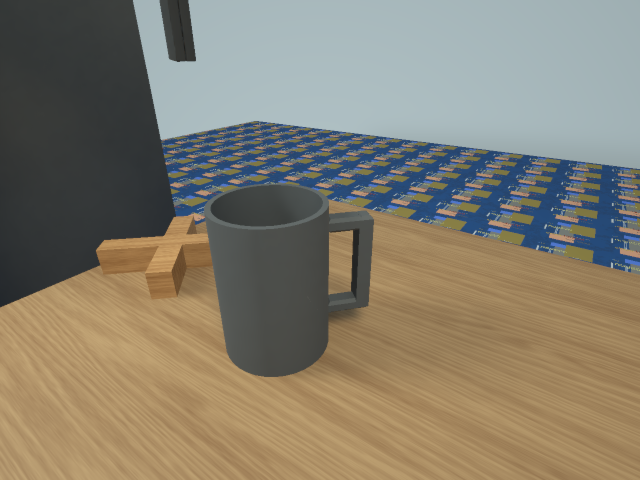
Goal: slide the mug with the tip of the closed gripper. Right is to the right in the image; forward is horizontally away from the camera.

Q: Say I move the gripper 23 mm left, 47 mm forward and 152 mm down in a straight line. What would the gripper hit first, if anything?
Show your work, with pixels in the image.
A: Path of the gripper's tip: (182, 60) to (202, 235)
Height above the table: 170 mm to 18 mm
After 155 mm, a finger hits the cross-shaped block at (199, 235).
Answer: The cross-shaped block
